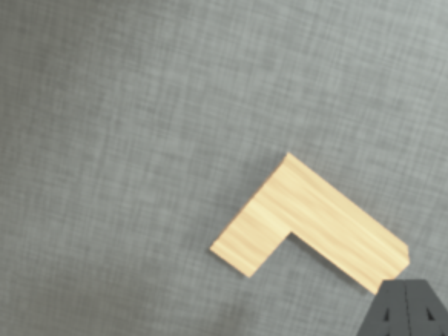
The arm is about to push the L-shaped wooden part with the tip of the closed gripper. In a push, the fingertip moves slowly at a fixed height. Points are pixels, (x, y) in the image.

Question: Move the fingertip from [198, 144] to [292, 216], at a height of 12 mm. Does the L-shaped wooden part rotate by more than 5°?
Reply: No
